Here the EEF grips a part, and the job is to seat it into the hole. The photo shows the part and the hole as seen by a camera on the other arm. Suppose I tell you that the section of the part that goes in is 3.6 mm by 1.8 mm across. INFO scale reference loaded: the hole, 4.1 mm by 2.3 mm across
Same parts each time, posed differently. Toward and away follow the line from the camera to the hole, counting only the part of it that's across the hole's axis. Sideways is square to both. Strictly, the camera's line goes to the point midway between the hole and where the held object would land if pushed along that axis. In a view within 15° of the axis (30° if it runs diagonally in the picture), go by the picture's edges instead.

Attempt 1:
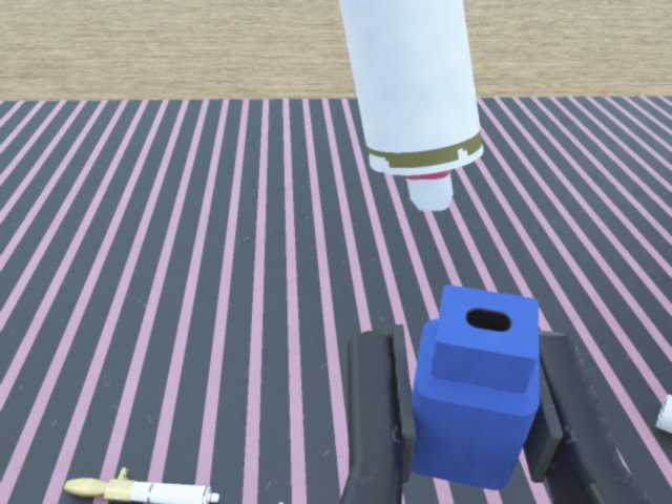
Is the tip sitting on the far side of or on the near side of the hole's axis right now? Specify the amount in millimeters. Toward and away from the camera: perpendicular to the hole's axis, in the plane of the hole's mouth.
0 mm
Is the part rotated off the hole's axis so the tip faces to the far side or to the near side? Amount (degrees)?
12° to the near side
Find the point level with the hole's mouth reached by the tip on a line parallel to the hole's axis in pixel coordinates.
(421, 305)
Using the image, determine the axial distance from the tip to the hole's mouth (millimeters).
12

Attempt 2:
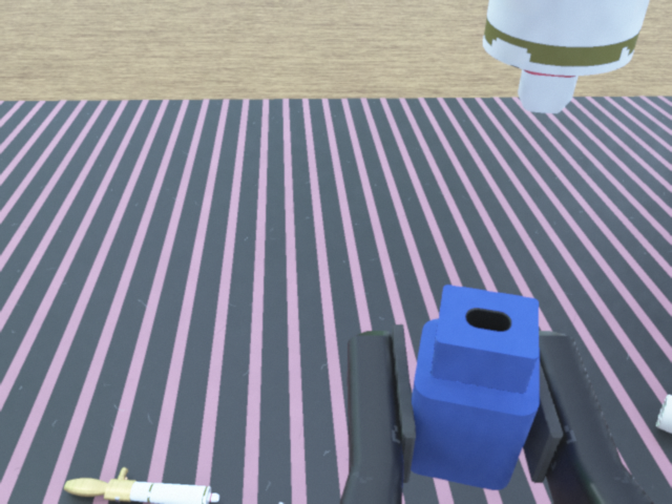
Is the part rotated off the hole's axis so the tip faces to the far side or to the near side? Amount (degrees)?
3° to the far side
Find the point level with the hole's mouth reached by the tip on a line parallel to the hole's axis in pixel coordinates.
(489, 319)
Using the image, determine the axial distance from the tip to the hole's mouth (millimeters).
23

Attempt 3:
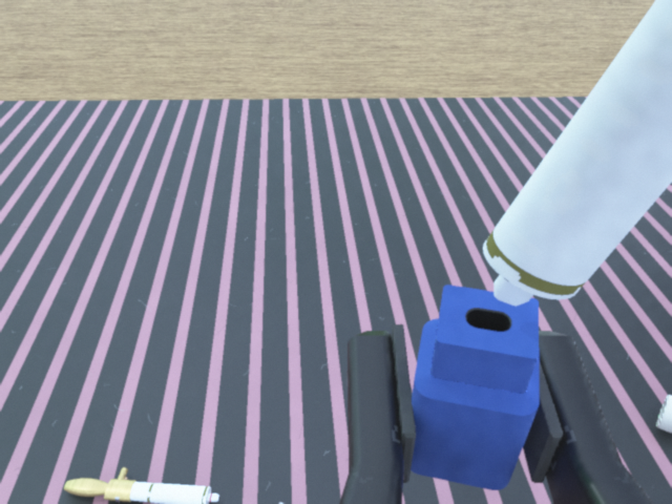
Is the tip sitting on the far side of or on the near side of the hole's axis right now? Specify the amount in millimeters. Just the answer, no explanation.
1 mm to the far side
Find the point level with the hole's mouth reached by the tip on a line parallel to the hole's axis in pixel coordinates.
(502, 314)
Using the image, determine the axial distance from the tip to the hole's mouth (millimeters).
2

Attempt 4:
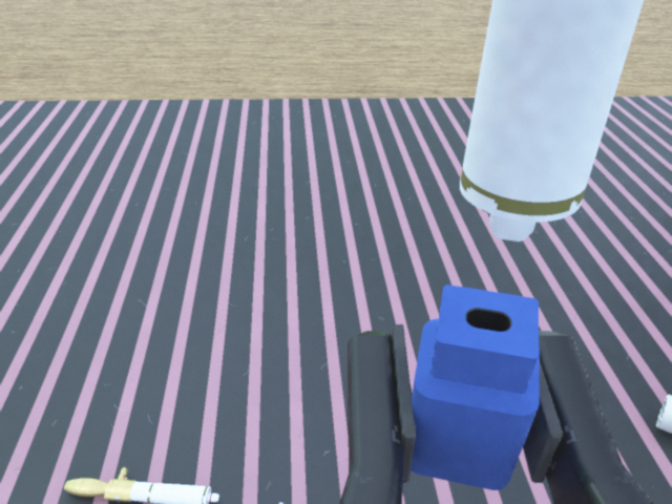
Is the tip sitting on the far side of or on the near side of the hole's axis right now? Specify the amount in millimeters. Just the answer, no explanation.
0 mm
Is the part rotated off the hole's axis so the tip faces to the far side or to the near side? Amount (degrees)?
0°
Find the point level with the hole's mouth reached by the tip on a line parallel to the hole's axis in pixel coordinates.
(488, 319)
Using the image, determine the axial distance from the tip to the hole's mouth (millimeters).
11

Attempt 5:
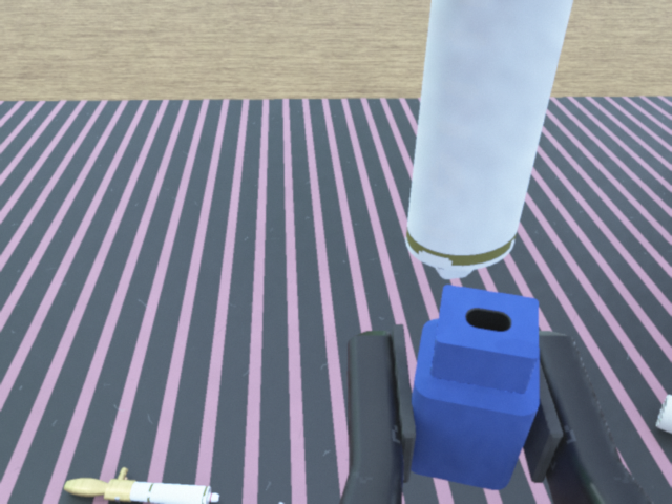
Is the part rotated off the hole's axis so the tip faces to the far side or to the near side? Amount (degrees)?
4° to the far side
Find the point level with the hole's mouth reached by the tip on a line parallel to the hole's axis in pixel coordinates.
(447, 312)
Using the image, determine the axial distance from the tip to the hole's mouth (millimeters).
5

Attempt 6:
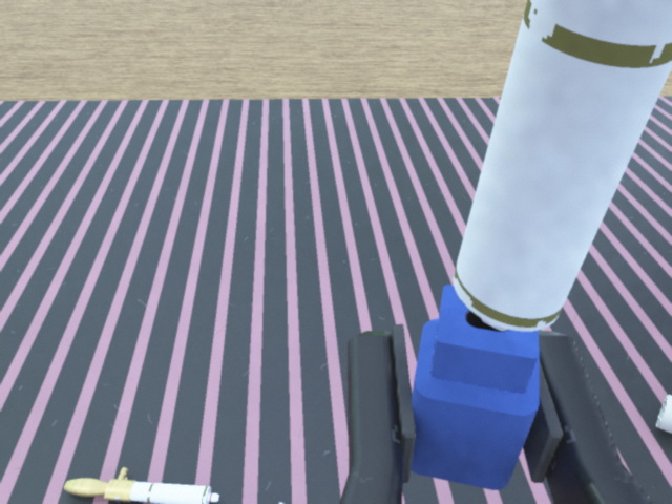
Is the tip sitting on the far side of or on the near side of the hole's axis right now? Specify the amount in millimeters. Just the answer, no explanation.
2 mm to the near side
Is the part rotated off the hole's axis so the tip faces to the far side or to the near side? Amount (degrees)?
7° to the far side
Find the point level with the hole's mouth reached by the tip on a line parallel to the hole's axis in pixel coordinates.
(491, 335)
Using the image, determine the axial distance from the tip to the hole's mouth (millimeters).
2

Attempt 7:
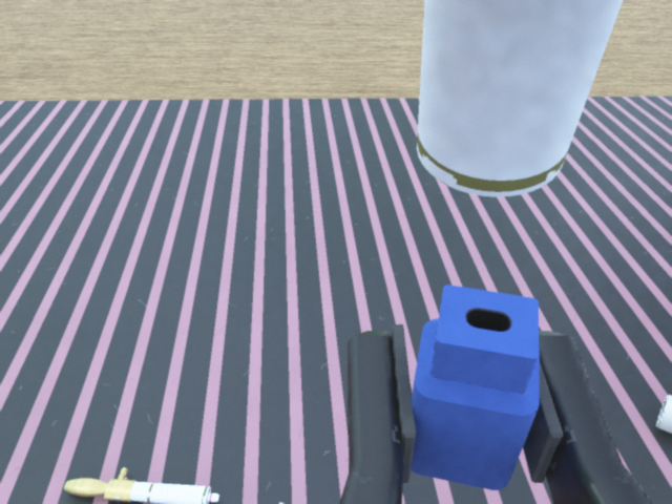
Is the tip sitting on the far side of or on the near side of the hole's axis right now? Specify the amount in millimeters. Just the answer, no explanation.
4 mm to the near side
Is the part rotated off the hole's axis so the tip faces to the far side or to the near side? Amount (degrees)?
21° to the far side
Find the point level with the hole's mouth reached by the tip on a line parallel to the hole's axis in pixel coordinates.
(451, 347)
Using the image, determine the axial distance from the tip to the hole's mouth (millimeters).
18
